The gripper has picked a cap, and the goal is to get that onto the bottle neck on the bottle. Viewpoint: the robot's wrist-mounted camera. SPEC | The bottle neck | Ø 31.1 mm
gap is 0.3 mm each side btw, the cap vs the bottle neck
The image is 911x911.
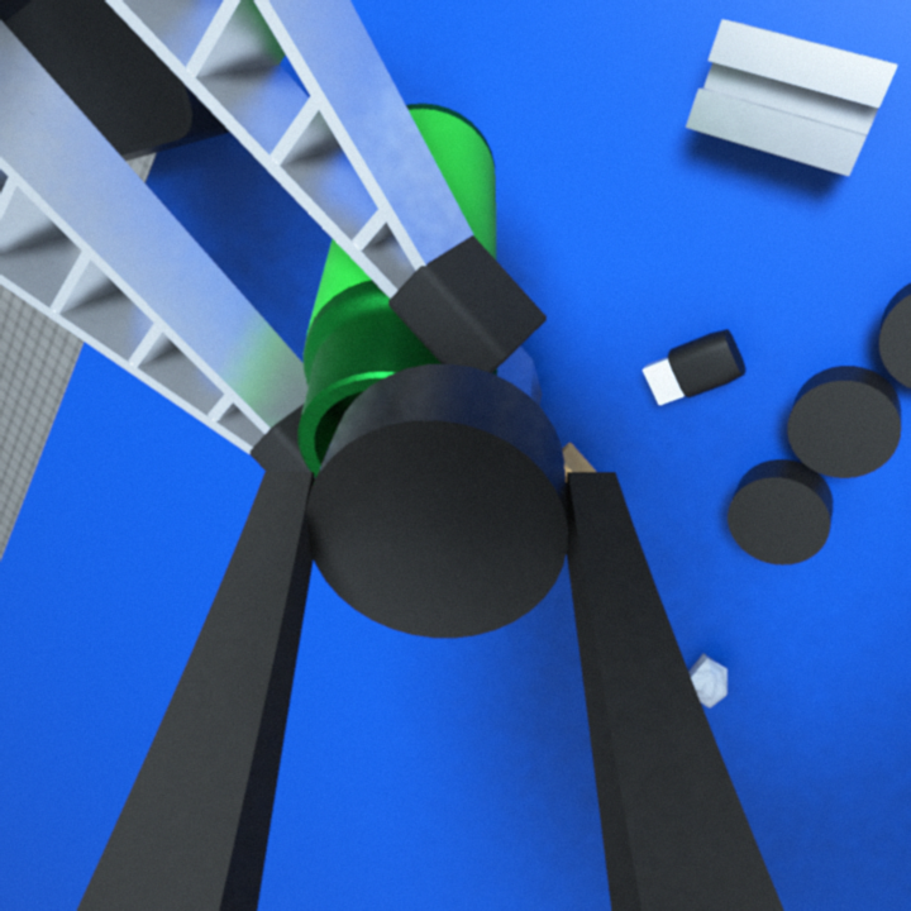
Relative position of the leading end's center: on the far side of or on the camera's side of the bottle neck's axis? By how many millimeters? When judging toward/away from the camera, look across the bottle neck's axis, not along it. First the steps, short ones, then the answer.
Leading end at [447, 470], bottle neck at [390, 448]
Gap along the axis ≈ 14.2 mm
Pushed straight on, it lands at [450, 409]
Its miss has a component of 44.3 px towards the camera
Scale that way ≈ 4.62 px/mm
Offset = 44.3 / 4.62 = 9.6 mm
Answer: 9.6 mm to the camera's side
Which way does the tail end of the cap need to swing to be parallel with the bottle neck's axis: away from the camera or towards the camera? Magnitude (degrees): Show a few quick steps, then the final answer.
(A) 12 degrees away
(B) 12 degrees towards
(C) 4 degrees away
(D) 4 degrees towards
If it were straight, the cap would be seen about 43° from end-on
It's seen about 31° from end-on
Its tail end leans 43 - 31 = 12° towards the camera, so its leading end points away from the camera
Answer: A
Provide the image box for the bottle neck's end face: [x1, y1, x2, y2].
[300, 377, 479, 510]
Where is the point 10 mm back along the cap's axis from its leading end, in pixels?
[440, 507]
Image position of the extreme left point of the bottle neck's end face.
[300, 440]
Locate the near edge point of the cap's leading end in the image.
[461, 364]
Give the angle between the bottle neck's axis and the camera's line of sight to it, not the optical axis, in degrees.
42
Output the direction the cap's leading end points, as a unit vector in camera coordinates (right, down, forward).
[0.09, -0.49, 0.87]
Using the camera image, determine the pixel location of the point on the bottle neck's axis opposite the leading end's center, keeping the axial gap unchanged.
[382, 510]
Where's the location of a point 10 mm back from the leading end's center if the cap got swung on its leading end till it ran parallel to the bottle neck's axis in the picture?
[444, 519]
